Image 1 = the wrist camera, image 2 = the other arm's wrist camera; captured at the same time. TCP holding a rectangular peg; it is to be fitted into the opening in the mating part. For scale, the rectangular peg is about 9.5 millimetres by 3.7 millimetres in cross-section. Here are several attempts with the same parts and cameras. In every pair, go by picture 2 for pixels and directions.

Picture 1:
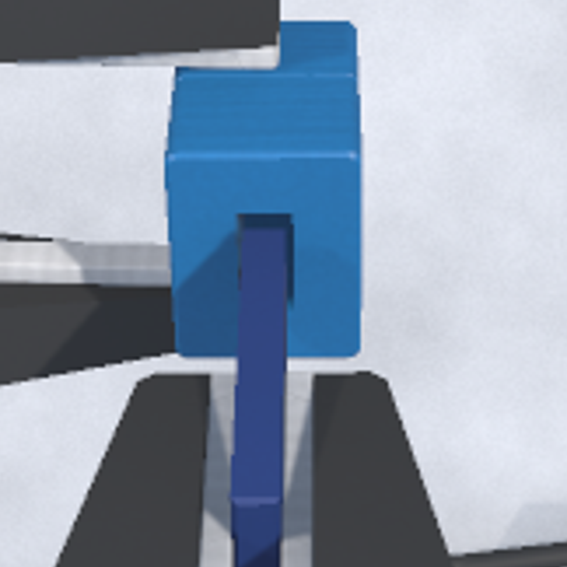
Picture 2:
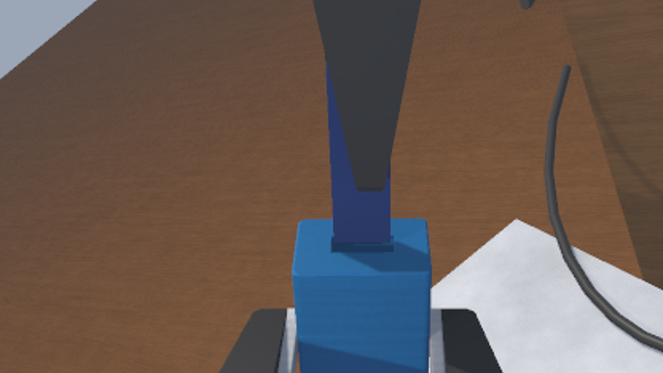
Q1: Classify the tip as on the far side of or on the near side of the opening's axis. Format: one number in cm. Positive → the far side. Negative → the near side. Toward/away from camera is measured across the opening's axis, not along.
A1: 0.00
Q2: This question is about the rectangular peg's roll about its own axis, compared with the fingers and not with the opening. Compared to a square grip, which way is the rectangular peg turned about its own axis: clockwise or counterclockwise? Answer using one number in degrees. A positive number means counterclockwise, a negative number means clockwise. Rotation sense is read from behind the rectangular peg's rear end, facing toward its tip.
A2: 0
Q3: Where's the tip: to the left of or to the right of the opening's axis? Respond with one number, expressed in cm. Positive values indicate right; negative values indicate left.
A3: 0.00
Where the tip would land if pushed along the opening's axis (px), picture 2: (362, 244)
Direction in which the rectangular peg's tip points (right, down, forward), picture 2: [0.00, 0.83, 0.56]

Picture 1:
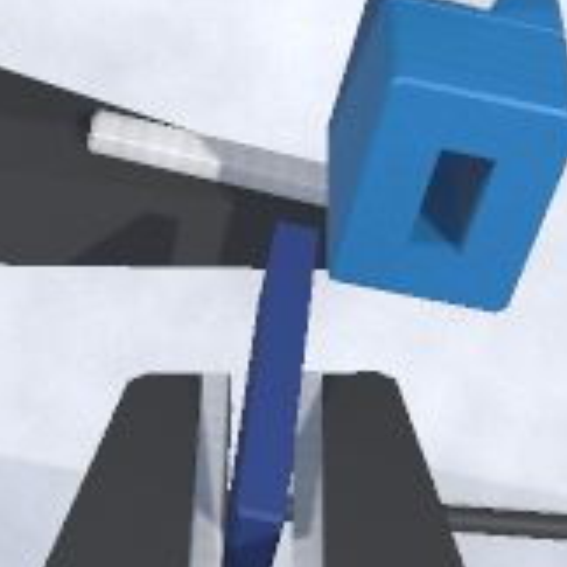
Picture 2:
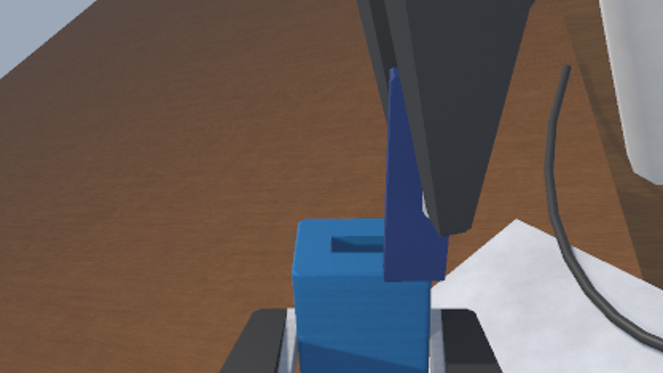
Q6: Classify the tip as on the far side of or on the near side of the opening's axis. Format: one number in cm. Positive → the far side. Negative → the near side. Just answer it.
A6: -1.27
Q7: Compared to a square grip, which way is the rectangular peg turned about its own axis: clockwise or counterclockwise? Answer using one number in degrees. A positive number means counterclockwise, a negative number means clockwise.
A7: -12
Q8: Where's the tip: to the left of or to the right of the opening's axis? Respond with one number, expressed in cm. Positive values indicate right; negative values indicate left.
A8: 0.84
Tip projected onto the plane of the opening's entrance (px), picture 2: (413, 288)
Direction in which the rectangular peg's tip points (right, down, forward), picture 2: [-0.03, 0.79, 0.61]
